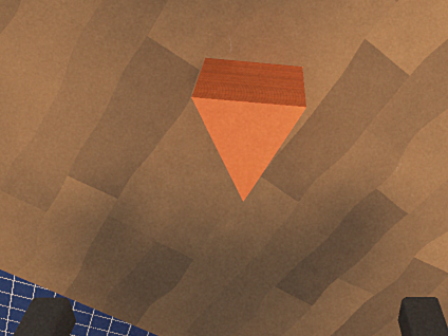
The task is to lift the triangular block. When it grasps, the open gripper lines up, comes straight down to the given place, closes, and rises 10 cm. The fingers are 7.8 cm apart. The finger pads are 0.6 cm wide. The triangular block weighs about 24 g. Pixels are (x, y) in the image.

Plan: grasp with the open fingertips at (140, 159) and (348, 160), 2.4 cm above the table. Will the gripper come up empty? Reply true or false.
false
